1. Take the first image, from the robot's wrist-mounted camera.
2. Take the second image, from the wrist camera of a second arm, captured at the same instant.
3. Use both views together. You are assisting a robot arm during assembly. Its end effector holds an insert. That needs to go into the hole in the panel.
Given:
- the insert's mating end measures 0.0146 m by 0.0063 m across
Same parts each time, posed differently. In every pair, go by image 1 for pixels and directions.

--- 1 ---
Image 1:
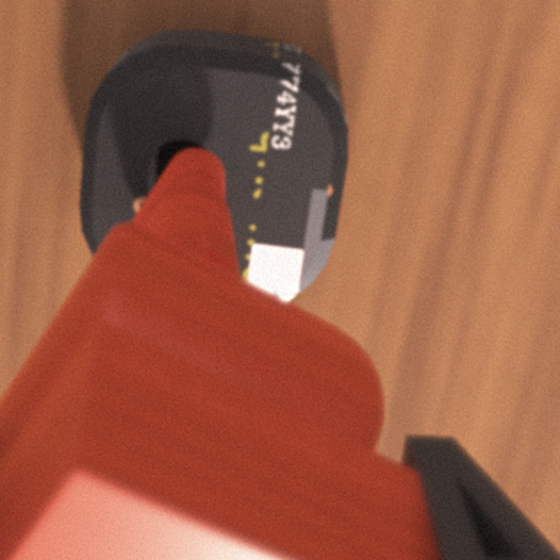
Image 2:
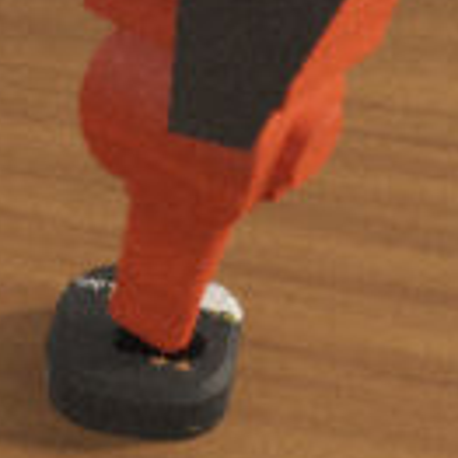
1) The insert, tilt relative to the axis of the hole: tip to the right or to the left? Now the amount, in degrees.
Left, 7 degrees

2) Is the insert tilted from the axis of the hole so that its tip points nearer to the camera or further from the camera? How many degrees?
Nearer, 8 degrees

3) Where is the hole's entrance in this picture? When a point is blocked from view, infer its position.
(178, 205)

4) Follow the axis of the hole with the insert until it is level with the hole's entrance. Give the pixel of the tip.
(179, 189)

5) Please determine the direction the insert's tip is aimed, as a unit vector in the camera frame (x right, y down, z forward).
[0.00, -0.50, 0.86]

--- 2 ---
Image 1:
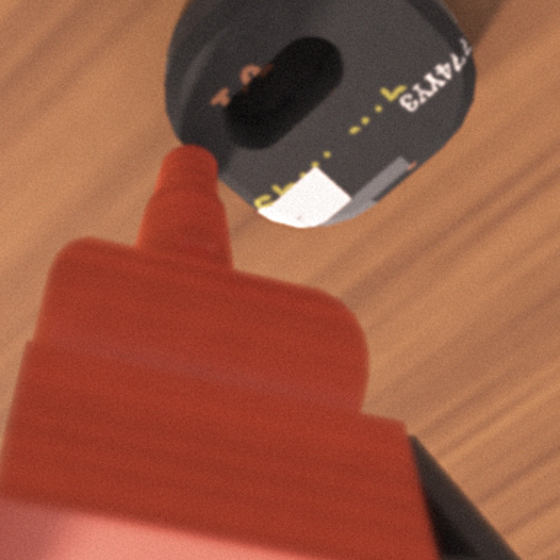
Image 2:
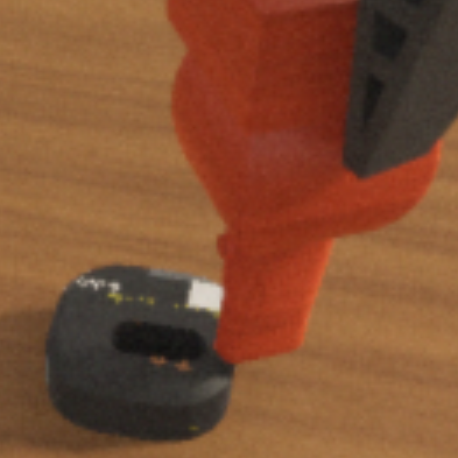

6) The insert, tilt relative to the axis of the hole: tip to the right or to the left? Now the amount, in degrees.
0 degrees

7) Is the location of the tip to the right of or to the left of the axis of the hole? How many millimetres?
Left, 12 mm

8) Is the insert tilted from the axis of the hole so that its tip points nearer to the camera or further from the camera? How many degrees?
0 degrees

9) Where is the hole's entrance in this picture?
(282, 94)

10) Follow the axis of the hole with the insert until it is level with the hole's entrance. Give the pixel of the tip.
(180, 186)

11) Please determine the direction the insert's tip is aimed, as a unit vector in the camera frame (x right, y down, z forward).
[0.00, -0.50, 0.86]

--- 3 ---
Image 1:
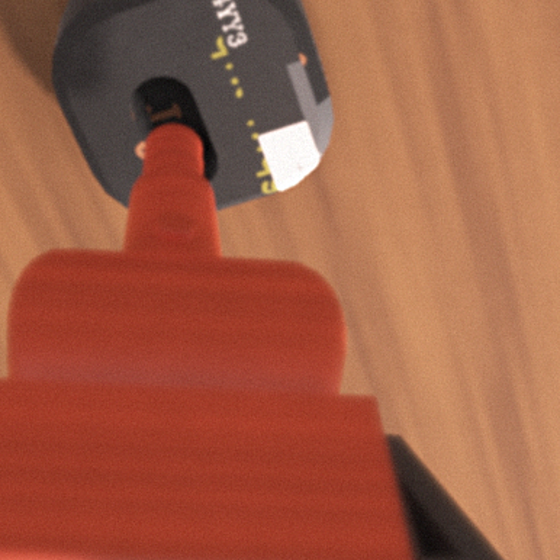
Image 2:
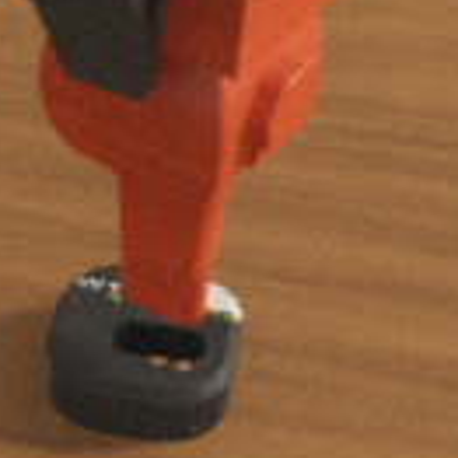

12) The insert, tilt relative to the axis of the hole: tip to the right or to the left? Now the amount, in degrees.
0 degrees

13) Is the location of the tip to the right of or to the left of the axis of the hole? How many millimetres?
Left, 1 mm

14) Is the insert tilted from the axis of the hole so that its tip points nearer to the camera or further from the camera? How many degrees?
0 degrees

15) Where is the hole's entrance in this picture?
(175, 135)

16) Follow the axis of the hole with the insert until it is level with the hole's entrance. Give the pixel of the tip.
(171, 137)

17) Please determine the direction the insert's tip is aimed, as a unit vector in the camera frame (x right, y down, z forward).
[-0.02, -0.55, 0.83]

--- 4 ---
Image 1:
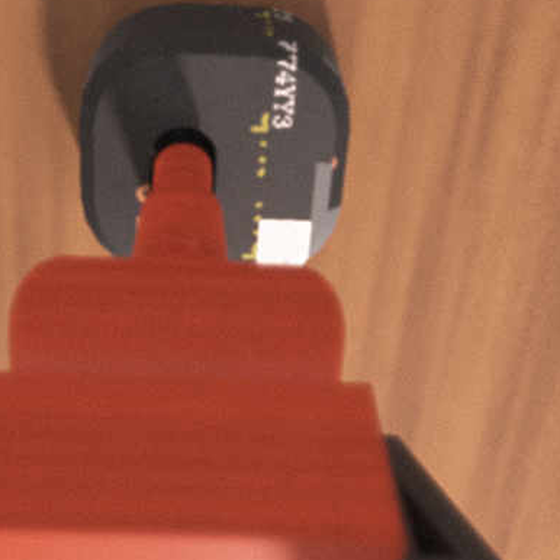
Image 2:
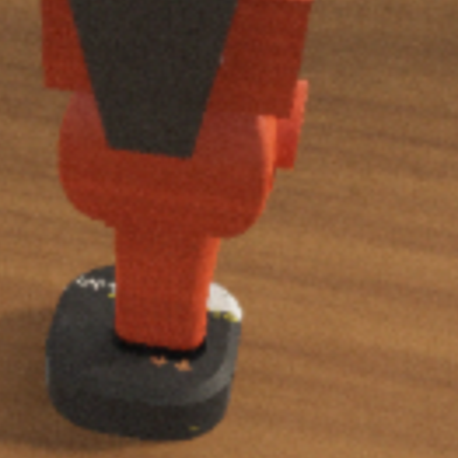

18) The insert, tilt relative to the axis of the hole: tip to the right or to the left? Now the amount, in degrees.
0 degrees

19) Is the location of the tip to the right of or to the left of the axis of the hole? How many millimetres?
0 mm

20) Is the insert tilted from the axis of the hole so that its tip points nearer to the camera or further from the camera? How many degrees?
0 degrees

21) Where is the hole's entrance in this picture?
(182, 189)

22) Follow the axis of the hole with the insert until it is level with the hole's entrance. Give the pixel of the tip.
(182, 189)

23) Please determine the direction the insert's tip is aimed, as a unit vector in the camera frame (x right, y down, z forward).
[0.00, -0.50, 0.86]

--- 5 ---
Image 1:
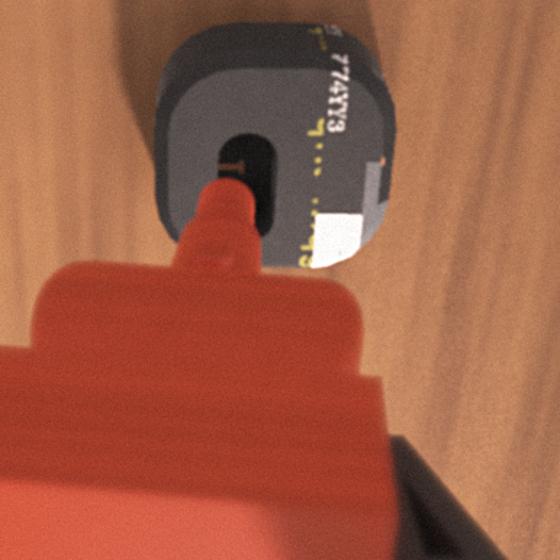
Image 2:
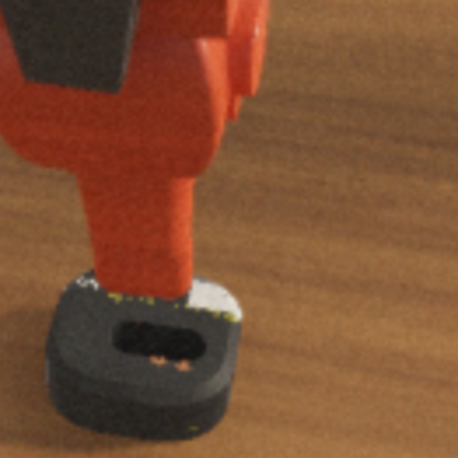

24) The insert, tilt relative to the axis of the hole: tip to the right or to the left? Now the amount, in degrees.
Right, 4 degrees

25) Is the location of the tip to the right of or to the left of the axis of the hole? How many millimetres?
Left, 3 mm

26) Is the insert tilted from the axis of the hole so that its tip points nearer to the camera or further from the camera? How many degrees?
Further, 6 degrees

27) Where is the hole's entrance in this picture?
(246, 189)

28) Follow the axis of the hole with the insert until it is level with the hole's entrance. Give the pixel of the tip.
(222, 172)

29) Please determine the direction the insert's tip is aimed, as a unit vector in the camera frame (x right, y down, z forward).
[0.09, -0.42, 0.91]

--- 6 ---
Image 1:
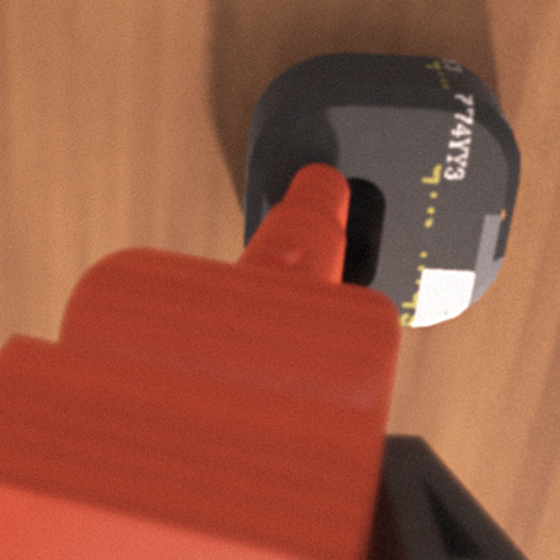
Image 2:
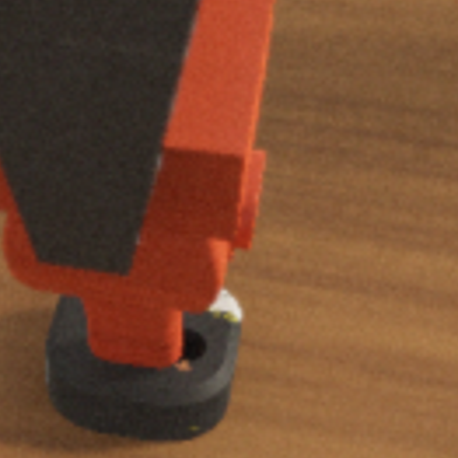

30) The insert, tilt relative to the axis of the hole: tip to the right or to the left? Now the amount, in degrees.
Right, 14 degrees

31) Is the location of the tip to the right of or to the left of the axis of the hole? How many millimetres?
Left, 3 mm

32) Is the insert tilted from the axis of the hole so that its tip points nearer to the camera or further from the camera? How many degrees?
Further, 4 degrees

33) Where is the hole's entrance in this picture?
(348, 238)

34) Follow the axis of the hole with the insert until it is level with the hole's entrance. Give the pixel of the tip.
(317, 213)

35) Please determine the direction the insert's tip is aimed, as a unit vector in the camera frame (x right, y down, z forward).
[0.28, -0.45, 0.85]
